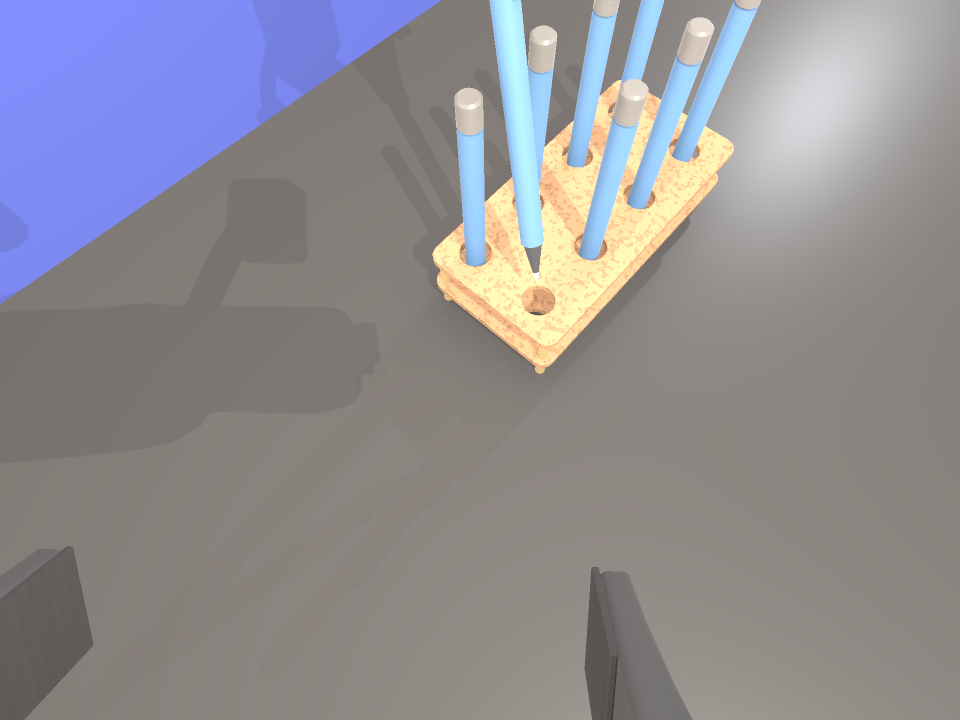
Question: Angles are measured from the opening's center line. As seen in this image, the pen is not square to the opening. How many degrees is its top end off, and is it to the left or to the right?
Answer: 12 degrees, to the left

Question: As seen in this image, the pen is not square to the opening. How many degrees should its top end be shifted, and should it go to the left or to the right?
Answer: 12 degrees, to the right

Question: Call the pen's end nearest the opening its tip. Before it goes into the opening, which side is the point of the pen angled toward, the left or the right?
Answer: It's angled toward the right.

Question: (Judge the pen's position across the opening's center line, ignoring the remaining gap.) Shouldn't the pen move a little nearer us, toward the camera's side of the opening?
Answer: Yes

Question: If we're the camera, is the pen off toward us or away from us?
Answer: away from us

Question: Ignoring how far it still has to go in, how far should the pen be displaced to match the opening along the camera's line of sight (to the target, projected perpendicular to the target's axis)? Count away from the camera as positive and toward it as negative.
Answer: -0.8 mm

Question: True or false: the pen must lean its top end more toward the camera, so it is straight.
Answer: True

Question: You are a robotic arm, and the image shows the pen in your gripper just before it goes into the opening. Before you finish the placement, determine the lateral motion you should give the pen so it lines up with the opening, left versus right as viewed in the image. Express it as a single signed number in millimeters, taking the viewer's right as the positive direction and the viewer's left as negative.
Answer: +1.9 mm

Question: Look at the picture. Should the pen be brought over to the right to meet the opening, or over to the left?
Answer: right
